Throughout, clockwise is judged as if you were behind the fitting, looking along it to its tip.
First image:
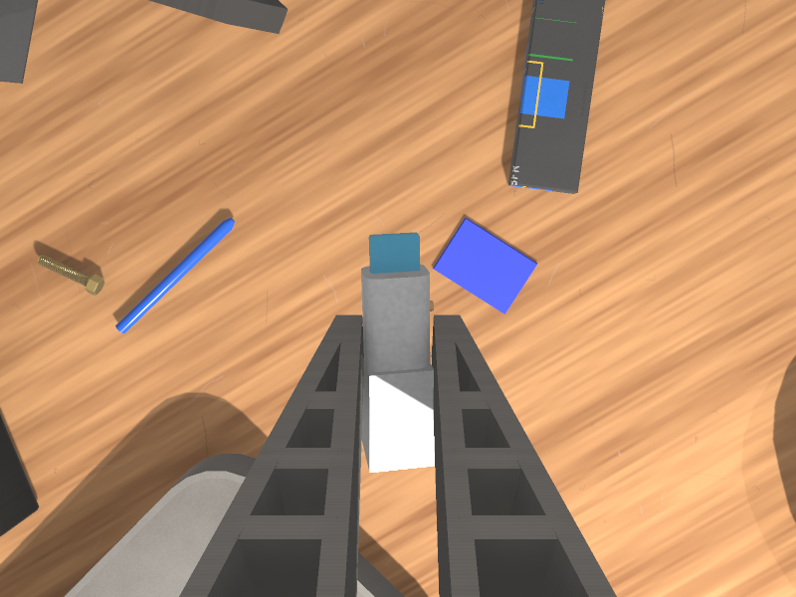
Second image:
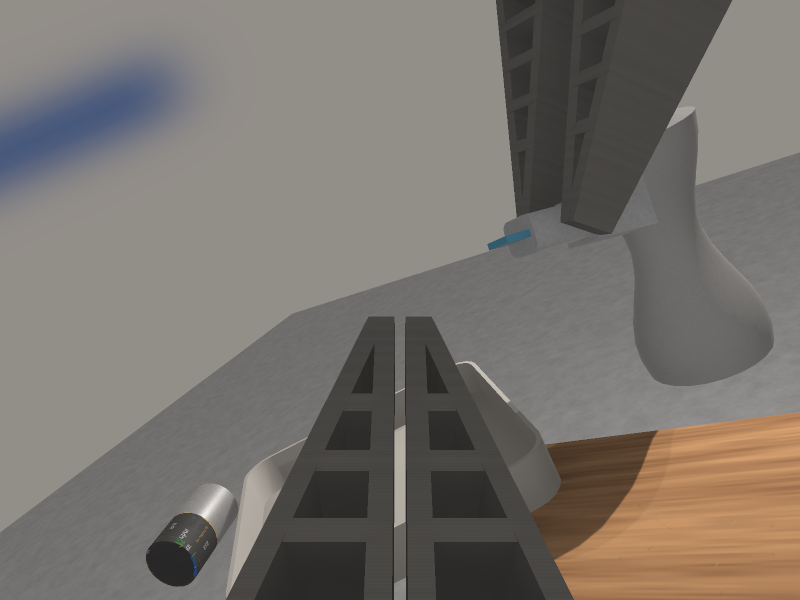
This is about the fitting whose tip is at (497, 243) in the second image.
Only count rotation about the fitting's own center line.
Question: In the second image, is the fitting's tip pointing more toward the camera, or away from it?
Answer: toward
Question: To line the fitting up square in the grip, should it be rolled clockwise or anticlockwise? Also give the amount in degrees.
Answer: anticlockwise, 9 degrees
